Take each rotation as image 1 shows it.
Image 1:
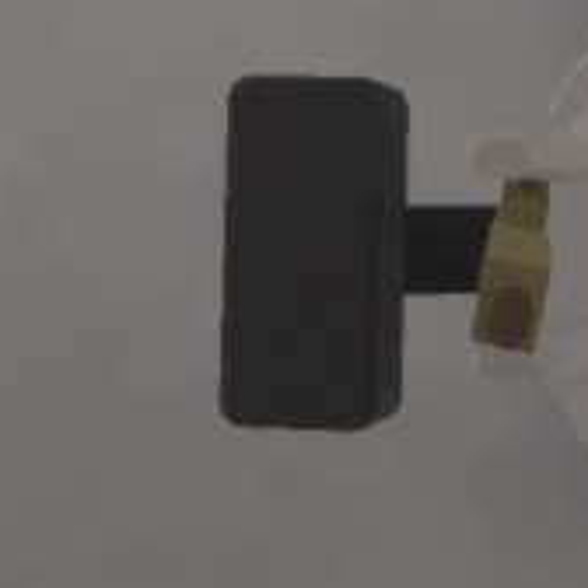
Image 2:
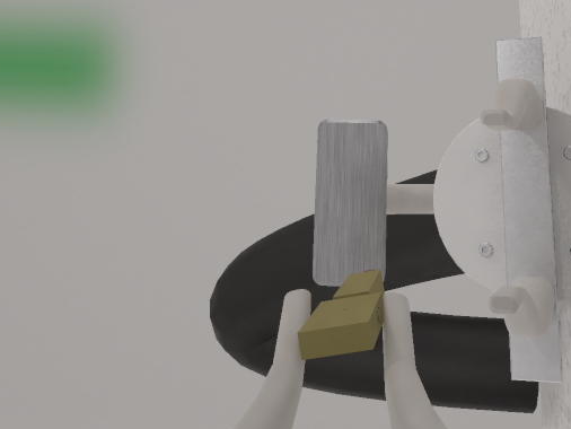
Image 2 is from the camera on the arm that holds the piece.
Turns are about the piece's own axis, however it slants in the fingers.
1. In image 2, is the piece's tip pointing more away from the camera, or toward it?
Away
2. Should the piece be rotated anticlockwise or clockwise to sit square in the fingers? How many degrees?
Anticlockwise, 12 degrees
